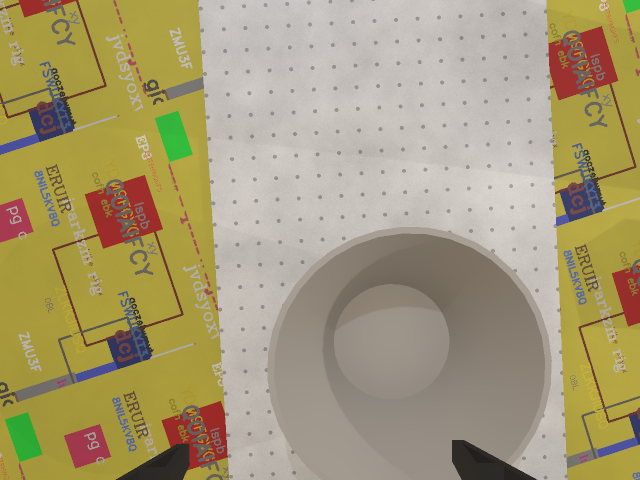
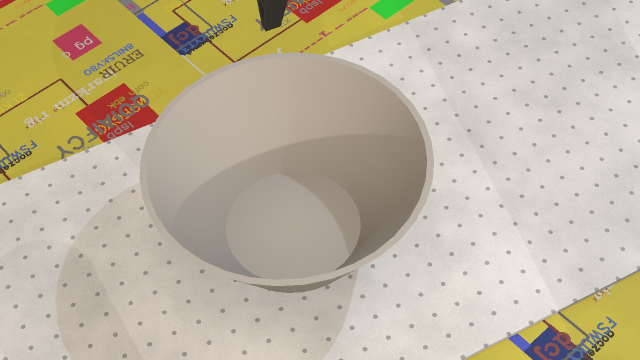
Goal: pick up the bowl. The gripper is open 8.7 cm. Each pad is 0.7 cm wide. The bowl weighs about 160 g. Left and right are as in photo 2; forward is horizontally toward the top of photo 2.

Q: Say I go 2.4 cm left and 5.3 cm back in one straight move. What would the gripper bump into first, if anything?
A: Nothing
